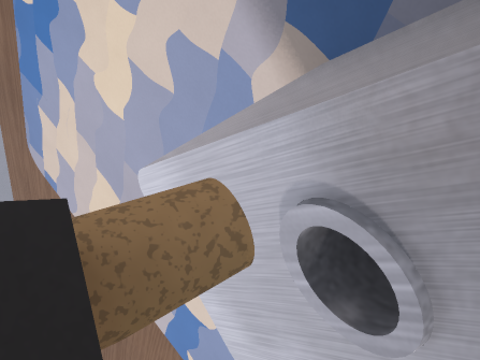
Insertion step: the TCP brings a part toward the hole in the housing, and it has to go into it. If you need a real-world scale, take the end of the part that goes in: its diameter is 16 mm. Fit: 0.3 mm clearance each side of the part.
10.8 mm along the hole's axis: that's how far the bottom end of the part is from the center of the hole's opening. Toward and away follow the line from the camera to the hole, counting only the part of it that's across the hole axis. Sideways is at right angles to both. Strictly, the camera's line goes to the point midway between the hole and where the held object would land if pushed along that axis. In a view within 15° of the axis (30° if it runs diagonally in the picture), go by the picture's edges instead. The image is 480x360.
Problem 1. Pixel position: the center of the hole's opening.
(344, 280)
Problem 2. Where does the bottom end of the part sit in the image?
(225, 222)
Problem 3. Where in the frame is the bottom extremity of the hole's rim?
(385, 335)
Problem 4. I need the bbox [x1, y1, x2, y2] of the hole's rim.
[296, 226, 399, 335]
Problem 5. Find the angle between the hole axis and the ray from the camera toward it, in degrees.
59.2
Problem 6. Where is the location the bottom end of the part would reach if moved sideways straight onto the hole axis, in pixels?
(283, 324)
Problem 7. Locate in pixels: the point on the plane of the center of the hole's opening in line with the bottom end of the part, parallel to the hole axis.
(288, 183)
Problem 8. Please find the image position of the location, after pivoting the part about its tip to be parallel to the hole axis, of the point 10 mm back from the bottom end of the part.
(163, 262)
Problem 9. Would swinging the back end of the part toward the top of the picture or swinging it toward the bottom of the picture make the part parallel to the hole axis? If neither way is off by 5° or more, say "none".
down
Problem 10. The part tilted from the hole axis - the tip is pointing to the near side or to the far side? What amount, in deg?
2.0° to the near side
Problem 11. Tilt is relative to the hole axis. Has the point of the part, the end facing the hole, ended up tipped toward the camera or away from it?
Toward the camera
